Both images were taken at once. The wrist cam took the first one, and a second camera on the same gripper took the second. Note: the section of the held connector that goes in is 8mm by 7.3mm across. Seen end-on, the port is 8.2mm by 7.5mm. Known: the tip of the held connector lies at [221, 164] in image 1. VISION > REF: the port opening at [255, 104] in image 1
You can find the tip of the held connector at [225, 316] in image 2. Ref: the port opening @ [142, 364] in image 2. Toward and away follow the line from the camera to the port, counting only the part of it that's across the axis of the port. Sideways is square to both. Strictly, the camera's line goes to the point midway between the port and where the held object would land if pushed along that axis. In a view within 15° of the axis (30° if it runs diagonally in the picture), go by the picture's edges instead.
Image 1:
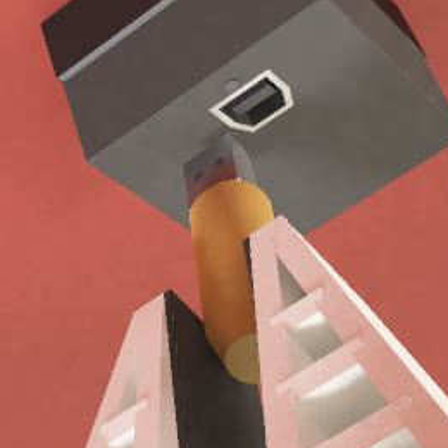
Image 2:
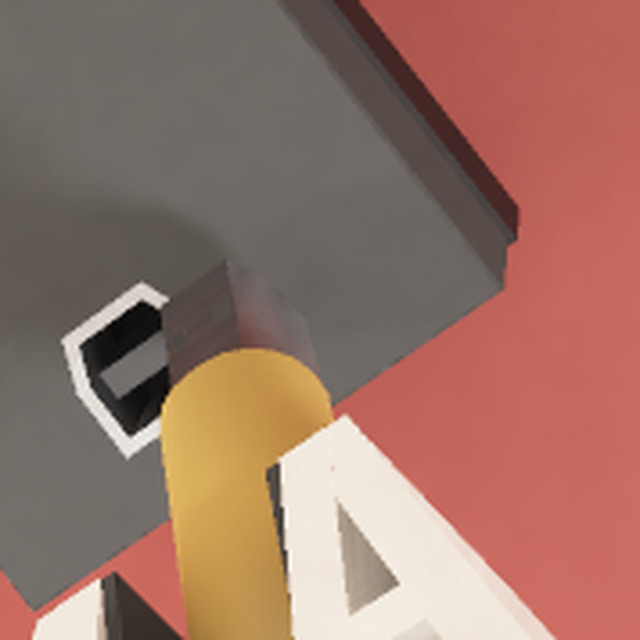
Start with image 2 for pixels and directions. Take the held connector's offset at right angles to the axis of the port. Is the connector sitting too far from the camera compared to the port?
No

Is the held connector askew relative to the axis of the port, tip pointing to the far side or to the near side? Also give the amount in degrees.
12 degrees to the near side

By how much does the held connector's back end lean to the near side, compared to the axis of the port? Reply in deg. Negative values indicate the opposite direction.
-12

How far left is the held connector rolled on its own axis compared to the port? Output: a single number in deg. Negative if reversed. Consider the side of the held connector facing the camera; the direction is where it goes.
0
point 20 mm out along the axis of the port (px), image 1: [303, 213]
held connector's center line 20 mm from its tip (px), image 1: [236, 247]
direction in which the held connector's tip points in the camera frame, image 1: [0.03, -0.49, 0.87]
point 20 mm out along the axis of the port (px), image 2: [98, 441]
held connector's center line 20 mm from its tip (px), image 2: [258, 488]
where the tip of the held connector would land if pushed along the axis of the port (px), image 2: [234, 297]
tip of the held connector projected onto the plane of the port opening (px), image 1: [210, 135]

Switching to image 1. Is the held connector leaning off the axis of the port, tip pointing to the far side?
yes

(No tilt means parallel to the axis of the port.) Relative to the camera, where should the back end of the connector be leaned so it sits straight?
Away from the camera

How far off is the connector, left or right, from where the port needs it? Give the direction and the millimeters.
7.7 mm left

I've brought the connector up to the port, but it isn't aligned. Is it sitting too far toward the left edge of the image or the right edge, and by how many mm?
The left edge, 7.7 mm
